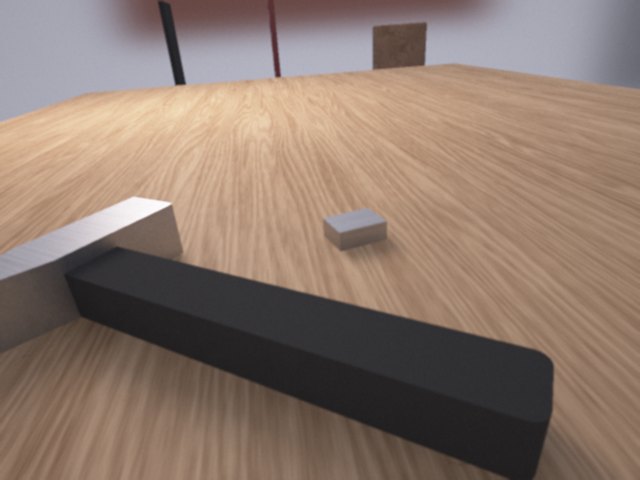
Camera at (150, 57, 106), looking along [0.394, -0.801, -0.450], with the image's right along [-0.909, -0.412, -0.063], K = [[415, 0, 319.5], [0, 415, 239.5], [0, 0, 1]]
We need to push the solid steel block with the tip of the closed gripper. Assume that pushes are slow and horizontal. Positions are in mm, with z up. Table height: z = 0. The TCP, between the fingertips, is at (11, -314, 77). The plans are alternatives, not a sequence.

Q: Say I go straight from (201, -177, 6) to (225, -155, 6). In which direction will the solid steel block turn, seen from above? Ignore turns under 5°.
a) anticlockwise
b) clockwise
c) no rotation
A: a

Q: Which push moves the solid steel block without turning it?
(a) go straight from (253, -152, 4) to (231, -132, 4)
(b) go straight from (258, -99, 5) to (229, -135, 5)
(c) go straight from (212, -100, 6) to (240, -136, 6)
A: (b)

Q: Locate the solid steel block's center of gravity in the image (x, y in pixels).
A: (354, 228)
